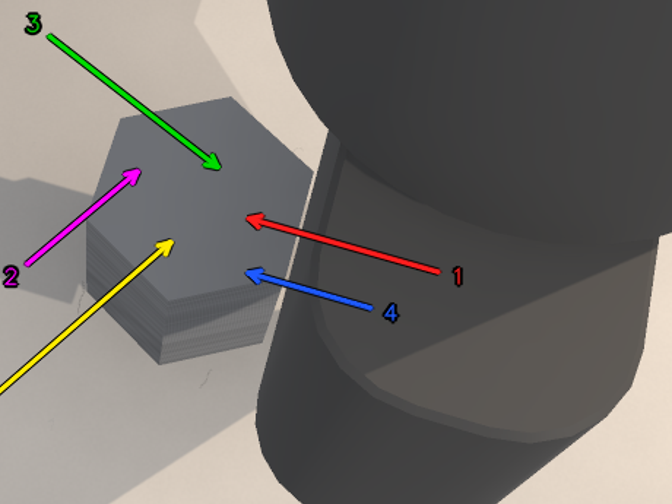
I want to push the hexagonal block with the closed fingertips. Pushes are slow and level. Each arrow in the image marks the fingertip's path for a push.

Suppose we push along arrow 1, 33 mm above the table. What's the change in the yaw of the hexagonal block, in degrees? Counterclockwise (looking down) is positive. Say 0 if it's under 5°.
0

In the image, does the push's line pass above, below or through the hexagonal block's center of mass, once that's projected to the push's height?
Through it

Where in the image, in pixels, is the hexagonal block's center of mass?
(194, 234)
